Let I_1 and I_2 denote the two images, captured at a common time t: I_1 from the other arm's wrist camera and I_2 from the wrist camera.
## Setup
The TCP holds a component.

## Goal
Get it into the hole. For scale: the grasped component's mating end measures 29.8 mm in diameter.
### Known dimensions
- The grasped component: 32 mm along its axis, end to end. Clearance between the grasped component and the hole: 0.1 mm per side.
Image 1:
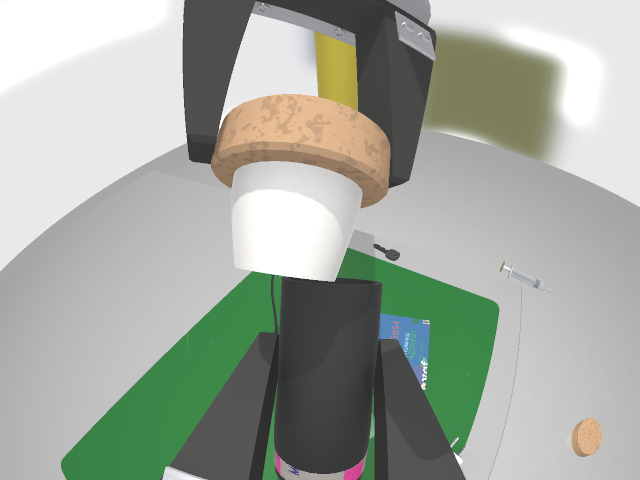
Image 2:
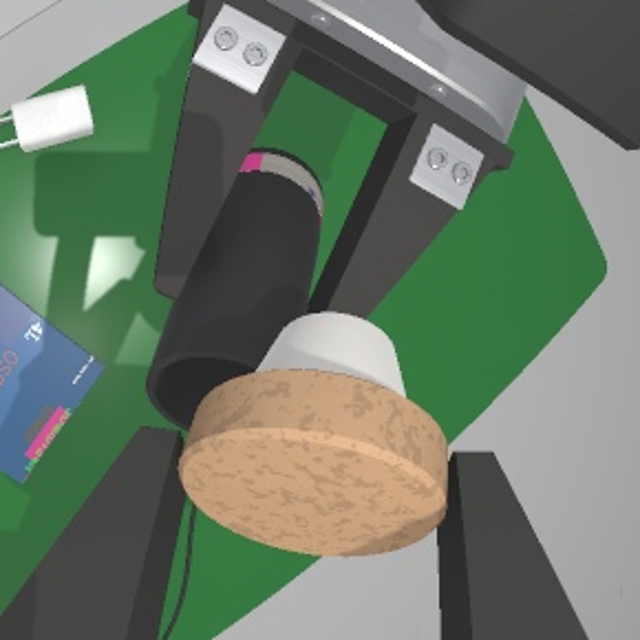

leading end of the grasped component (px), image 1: (284, 274)
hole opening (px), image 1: (332, 280)
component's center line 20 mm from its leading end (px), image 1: (297, 188)
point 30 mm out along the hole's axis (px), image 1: (336, 193)
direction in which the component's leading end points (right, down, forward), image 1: [-0.13, 0.98, -0.12]
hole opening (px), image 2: (220, 401)
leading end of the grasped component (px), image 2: (335, 355)
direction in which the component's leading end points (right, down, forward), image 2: [0.16, -0.58, 0.80]
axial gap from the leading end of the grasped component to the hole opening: 2.8 mm
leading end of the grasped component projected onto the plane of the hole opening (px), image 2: (336, 344)
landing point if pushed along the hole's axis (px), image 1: (284, 287)
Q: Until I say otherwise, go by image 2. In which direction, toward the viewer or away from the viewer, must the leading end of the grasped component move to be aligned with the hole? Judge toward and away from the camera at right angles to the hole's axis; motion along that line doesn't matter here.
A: away
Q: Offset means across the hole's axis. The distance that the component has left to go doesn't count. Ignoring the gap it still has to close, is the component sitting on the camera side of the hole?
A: Yes
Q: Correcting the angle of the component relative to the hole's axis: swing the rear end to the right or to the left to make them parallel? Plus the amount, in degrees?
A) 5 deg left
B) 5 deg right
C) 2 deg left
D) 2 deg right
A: B
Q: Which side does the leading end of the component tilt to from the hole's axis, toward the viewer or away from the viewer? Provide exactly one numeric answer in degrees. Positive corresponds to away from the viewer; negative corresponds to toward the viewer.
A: -1
